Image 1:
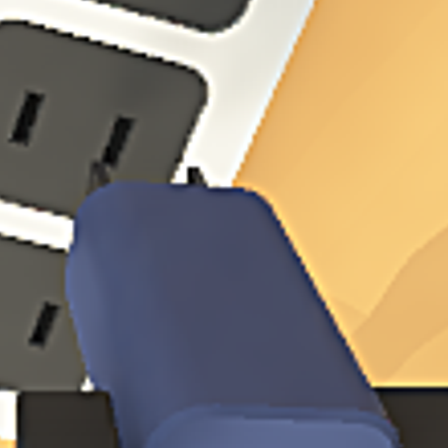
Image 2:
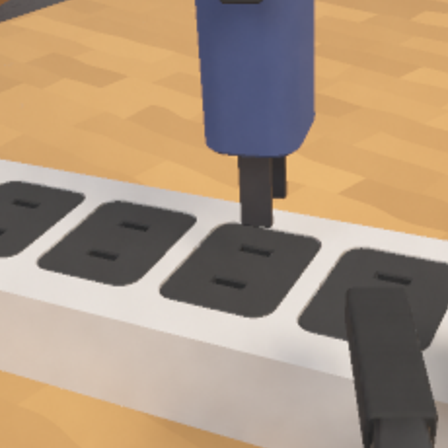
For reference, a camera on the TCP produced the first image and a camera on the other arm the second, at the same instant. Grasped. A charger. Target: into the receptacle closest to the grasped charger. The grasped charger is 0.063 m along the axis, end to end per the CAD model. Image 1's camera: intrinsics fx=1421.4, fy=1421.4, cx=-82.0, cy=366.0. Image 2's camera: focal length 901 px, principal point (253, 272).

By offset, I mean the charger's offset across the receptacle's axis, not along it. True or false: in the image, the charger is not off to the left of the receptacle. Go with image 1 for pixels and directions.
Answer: True
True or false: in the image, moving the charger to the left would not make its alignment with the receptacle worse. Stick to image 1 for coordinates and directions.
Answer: True
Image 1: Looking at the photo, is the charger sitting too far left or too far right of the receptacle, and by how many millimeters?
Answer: Too far right, 6 mm
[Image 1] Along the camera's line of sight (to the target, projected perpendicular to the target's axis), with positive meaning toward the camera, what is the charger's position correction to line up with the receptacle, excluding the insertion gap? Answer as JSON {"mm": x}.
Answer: {"mm": 6}
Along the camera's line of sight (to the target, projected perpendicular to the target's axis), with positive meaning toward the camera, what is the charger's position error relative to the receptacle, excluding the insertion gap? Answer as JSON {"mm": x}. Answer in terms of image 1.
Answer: {"mm": -6}
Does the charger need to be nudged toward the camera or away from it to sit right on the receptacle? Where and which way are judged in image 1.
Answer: Toward it
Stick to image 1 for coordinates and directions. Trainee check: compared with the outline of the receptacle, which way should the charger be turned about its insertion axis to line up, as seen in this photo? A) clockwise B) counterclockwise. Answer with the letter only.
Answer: A
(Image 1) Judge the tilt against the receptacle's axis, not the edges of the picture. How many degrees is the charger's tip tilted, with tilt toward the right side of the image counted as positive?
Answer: -2°
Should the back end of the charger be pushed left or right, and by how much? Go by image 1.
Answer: Left, 2°
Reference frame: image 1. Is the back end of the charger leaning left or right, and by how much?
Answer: Right, 2°
